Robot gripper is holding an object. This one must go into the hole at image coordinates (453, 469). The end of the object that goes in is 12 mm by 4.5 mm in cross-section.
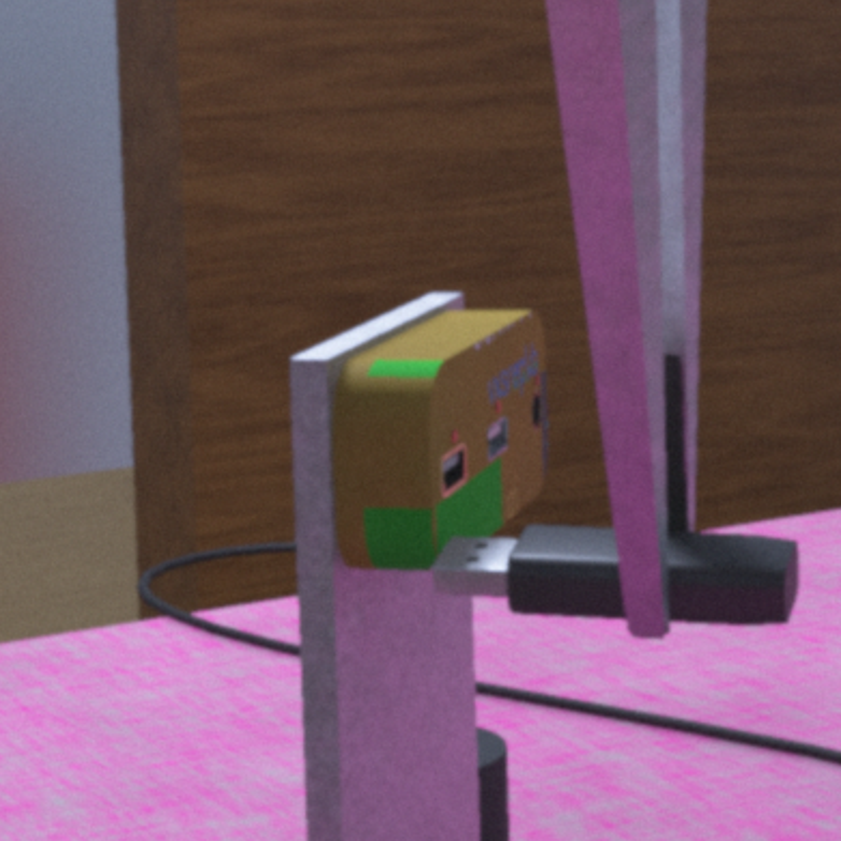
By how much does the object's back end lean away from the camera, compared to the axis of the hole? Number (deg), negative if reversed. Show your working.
If it were straight, the object would be seen about 74° from end-on
It's seen about 75° from end-on
Its back end leans 75 - 74 = 1° farther from the camera, so its tip points closer to the camera
=> 1
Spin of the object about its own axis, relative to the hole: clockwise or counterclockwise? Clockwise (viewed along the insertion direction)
counterclockwise
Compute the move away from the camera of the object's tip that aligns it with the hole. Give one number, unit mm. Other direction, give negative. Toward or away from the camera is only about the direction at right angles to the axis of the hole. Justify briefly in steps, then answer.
Tip at [441, 565], hole at [453, 469]
Gap along the axis ≈ 1.5 mm
Pushed straight in, it lands at [432, 564]
Its miss has a component of 19.3 px closer to the camera
Scale that way ≈ 1.75 px/mm
Offset = 19.3 / 1.75 = 11.0 mm
=> 11.0
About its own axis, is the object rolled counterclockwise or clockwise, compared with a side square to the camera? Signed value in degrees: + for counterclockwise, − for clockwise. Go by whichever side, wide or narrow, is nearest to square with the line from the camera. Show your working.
Across its tip, its midline runs from [440, 551] to [442, 578]
Square to the camera, that would run from [442, 550] to [440, 580]
So it's rolled about 24° counterclockwise
=> 24
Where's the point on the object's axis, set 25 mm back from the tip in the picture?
[603, 572]
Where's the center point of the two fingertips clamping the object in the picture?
[661, 608]
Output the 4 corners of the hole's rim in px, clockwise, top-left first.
[442, 461], [463, 446], [464, 477], [443, 493]
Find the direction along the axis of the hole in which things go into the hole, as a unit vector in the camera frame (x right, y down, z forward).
[-0.97, 0.01, 0.24]
